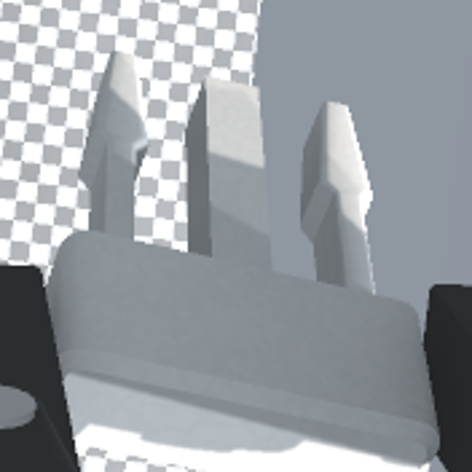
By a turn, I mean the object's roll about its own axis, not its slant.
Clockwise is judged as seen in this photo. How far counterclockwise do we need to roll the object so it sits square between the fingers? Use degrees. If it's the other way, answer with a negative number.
9
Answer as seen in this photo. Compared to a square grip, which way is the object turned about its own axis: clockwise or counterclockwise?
clockwise
